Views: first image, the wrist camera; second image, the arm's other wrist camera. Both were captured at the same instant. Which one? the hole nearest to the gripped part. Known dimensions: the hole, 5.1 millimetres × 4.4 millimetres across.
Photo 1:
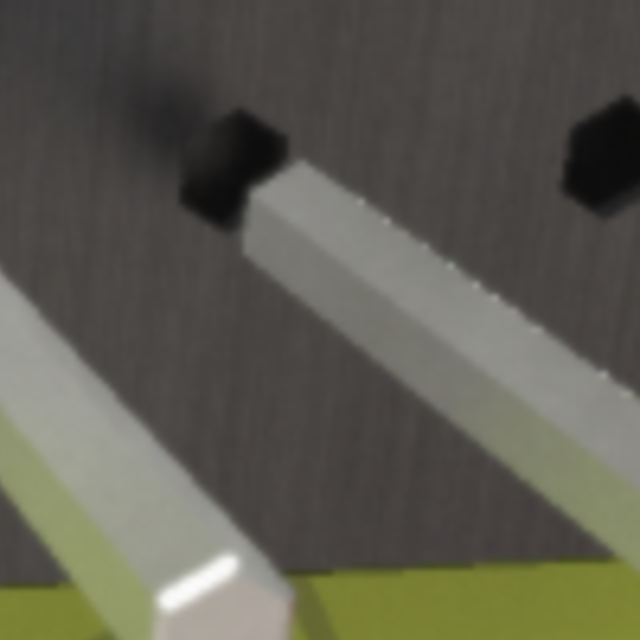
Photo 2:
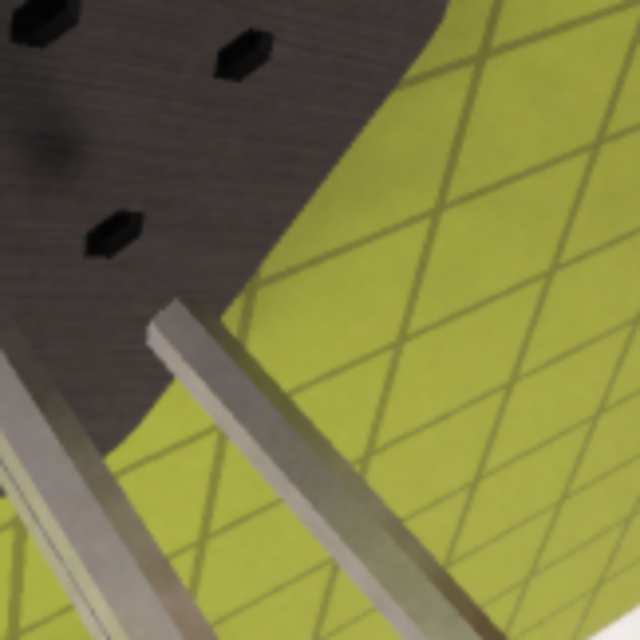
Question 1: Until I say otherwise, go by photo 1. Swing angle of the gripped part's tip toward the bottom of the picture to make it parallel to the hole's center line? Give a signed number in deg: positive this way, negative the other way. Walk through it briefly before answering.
Tip at [290, 218]
30 mm back along its center line: [631, 476]
If it were straight, that would be at [572, 439]
The difference has a component of 41.6 px toward the bottom of the picture
At about 31.53 px/mm, that's 41.6 / 31.53 = 1.3 mm
Its rear end leans asin(1.3 / 30) = 2° that way, so its tip points toward the top of the picture
Answer: +2
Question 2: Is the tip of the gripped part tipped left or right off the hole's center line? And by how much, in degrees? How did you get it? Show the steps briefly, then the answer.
Tip at [290, 218]
30 mm back along its center line: [631, 476]
If it were straight, that would be at [572, 439]
The difference has a component of 68.0 px right
At about 29.63 px/mm, that's 68.0 / 29.63 = 2.3 mm
Its rear end leans asin(2.3 / 30) = 4° that way, so its tip points left
Answer: Left, 4°
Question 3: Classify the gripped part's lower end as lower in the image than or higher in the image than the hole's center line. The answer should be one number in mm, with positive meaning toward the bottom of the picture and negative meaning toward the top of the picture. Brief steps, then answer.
Tip at [290, 218], hole at [233, 171]
Gap along the axis ≈ 8.2 mm
Pushed straight in, it lands at [230, 171]
Its miss has a component of 0.1 px toward the top of the picture
Scale that way ≈ 25.45 px/mm
Offset = 0.1 / 25.45 = 0.0 mm
Answer: 0.0
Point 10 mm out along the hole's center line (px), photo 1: [307, 229]
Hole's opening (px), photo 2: [114, 234]
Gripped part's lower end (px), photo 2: [171, 317]
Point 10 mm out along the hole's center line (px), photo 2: [185, 335]
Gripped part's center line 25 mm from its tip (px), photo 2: [403, 579]
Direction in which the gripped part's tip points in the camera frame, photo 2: [-0.69, -0.56, 0.46]
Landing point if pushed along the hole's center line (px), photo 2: [113, 235]
